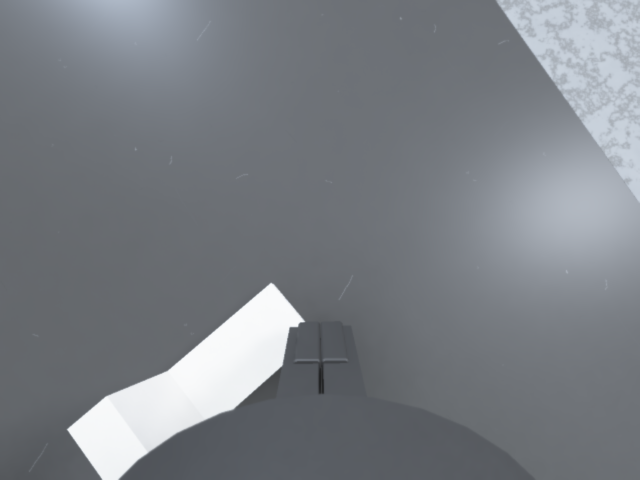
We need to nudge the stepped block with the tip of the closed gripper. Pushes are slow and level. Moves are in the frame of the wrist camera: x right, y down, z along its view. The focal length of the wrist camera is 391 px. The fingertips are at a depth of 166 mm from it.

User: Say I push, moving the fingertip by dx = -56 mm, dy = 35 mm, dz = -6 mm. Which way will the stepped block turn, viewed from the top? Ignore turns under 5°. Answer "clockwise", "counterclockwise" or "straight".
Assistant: clockwise
